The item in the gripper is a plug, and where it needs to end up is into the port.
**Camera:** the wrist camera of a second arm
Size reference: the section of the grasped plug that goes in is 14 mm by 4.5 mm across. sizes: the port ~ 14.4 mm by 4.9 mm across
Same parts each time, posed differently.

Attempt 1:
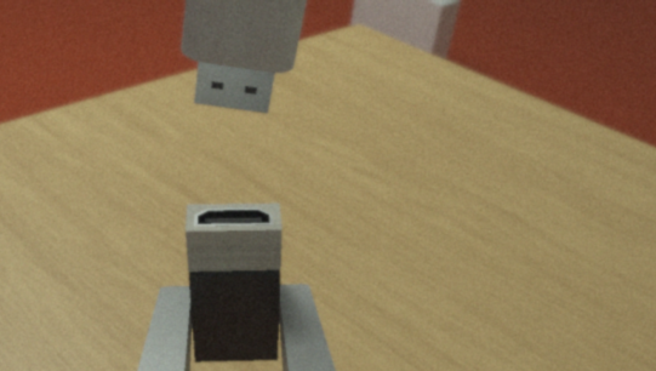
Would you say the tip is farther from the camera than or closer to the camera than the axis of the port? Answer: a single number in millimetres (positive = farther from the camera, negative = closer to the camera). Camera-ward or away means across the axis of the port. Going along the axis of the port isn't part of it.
7

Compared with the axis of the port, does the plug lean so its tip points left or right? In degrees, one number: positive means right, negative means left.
-9
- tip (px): [231, 104]

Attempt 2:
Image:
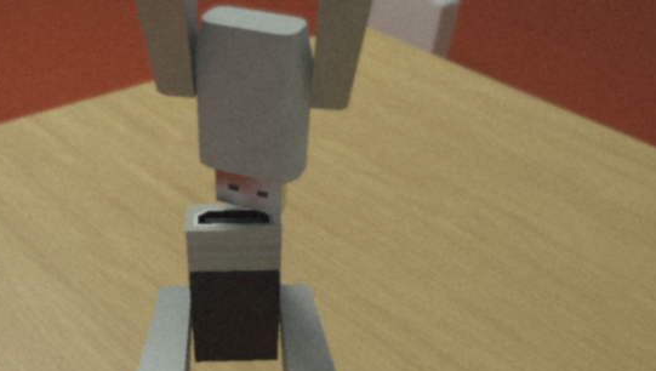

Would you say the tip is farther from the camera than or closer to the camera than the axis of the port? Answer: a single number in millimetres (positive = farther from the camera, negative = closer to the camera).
2

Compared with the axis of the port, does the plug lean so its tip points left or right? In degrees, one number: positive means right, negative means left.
0
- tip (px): [252, 203]

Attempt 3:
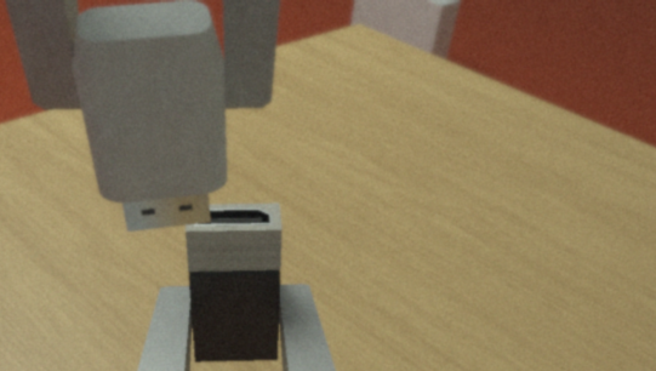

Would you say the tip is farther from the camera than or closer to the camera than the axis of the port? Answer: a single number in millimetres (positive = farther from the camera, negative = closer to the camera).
-17

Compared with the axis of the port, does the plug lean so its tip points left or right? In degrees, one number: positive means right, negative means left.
1
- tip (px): [168, 218]

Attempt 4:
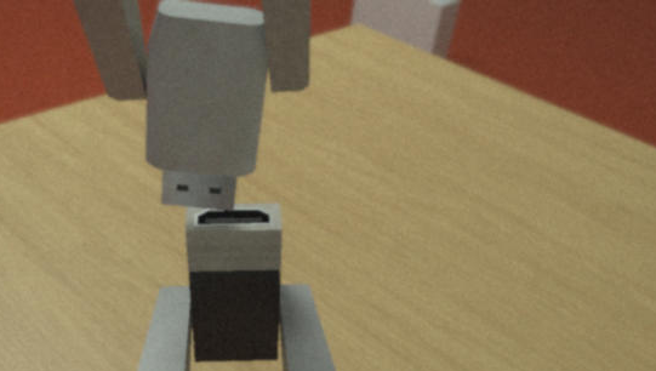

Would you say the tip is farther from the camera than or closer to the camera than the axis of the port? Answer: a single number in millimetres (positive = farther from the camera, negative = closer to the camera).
0

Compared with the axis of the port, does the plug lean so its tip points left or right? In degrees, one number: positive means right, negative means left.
-6
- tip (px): [198, 202]

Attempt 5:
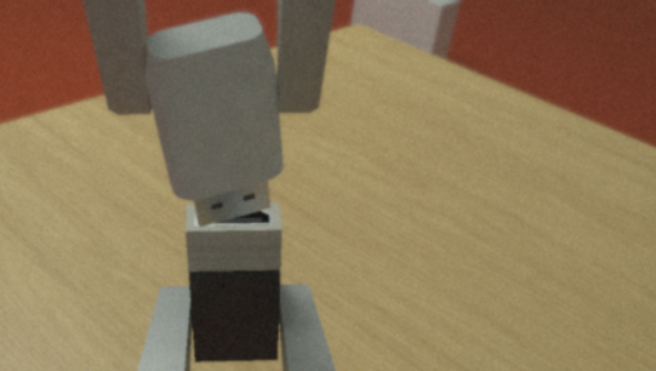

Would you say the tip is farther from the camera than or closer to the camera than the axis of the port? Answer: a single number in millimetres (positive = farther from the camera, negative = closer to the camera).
-5

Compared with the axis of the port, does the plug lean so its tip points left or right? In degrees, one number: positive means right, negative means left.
6
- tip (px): [232, 210]

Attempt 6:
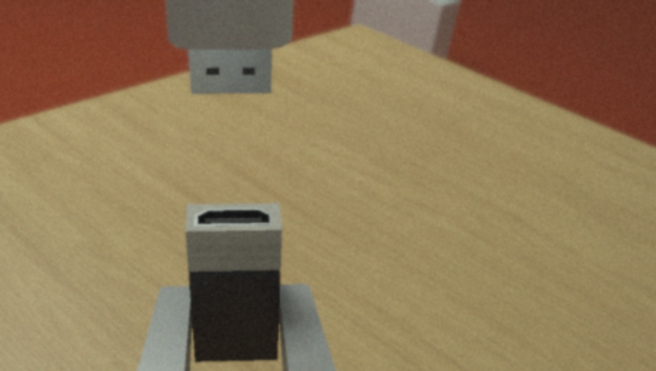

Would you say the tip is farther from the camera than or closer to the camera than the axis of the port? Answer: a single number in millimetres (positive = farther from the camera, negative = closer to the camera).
0

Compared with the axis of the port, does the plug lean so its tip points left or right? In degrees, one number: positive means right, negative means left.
0
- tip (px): [231, 89]

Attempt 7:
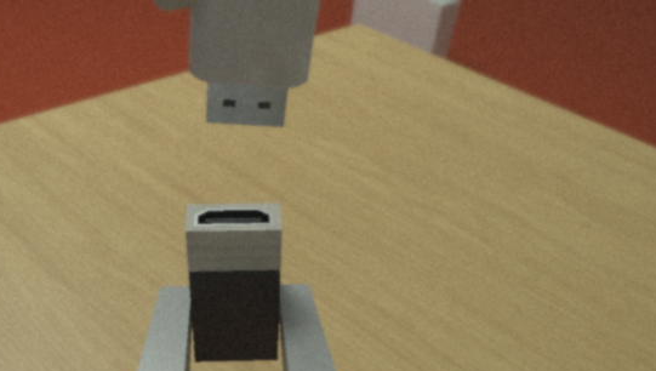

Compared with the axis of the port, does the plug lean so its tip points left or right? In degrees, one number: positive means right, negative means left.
-5
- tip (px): [244, 119]

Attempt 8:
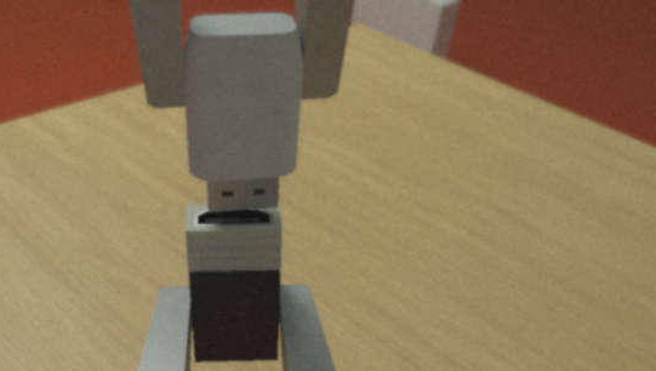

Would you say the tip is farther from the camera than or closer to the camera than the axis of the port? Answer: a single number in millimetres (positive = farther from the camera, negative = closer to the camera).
2

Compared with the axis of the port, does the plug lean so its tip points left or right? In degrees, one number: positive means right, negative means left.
-1
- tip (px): [242, 203]
